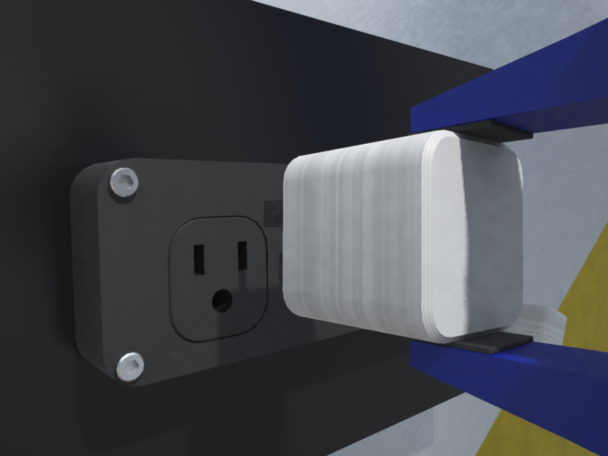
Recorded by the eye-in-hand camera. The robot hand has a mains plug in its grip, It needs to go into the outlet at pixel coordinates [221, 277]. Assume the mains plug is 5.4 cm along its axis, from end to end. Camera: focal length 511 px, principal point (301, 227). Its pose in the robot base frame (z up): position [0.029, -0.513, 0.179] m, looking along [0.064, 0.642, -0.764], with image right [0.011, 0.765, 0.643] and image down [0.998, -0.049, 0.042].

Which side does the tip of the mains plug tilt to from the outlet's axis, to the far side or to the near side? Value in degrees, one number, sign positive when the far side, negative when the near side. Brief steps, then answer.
If it were straight, the mains plug would be seen about 39° from end-on
It's seen about 38° from end-on
Its back end leans 39 - 38 = 1° to the near side, so its tip points to the far side
Final answer: 1
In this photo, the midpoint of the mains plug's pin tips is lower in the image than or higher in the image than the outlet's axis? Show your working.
Tip at (286, 235), outlet at (221, 277)
Gap along the axis ≈ 12.7 mm
Pushed straight in, it lands at (256, 233)
Its miss has a component of 49.4 px toward the top of the picture
Scale that way ≈ 3.84 px/mm
Offset = 49.4 / 3.84 = 12.9 mm
Final answer: higher
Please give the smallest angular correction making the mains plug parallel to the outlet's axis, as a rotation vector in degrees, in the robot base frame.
[-1, 3, 0]
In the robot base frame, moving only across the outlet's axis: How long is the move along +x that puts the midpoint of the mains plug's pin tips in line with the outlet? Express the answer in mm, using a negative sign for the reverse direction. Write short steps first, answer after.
Move toward the bottom of the picture ≈ 12.8 mm, along [0.98, -0.21, 0.00]
Move to the far side ≈ -8.5 mm, along [0.21, 0.98, 0.00]
x: 12.8 × 0.98 + -8.5 × 0.21 = 10.8 mm
Final answer: 10.8
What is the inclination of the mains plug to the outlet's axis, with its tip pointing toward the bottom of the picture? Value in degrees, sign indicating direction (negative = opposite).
3
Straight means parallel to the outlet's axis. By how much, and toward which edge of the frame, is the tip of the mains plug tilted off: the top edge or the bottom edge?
3° toward the bottom edge
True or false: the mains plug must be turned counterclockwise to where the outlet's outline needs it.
True
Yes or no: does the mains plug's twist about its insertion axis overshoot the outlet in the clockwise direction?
Yes
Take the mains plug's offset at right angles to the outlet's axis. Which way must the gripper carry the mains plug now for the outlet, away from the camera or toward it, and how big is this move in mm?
Toward the camera, 8.5 mm.
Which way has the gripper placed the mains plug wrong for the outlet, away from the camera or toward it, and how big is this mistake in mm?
Away from the camera, 8.5 mm.
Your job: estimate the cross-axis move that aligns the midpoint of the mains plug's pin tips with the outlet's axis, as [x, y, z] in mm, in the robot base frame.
[10.8, -11.0, 0.0]
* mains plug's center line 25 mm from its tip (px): (358, 236)
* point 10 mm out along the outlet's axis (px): (243, 282)
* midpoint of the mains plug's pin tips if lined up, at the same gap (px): (250, 284)
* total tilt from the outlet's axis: 3°
